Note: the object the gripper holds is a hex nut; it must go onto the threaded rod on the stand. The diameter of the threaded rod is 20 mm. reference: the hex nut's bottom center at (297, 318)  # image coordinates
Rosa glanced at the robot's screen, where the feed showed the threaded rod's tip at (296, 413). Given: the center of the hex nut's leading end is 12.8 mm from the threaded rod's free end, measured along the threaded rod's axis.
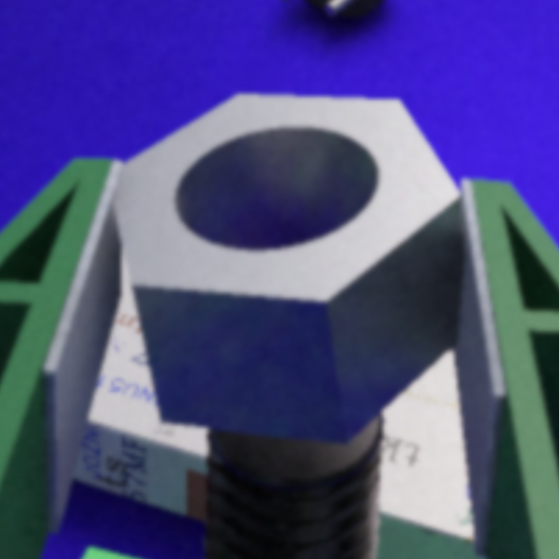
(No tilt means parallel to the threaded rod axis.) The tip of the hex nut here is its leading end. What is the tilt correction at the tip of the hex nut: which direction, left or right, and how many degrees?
Left, 9°
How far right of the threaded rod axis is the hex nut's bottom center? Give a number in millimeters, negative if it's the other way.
-0.2
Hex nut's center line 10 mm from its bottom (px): (285, 240)
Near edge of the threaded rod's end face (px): (293, 478)
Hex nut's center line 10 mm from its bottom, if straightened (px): (300, 239)
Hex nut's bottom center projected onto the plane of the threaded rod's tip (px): (293, 412)
